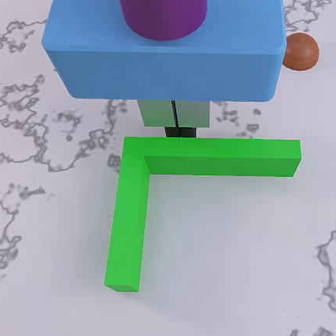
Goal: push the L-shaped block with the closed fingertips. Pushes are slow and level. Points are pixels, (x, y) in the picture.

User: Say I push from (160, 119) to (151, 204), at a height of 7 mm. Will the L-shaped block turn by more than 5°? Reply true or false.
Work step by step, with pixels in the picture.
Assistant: In the picture, it goes mostly down.
The center of mass is at (179, 182). Projected to the push's height, it's at (180, 187).
The push's line passes left of the center of mass.
Pushing down, left of the center of mass, turns it counterclockwise.
Answer: true
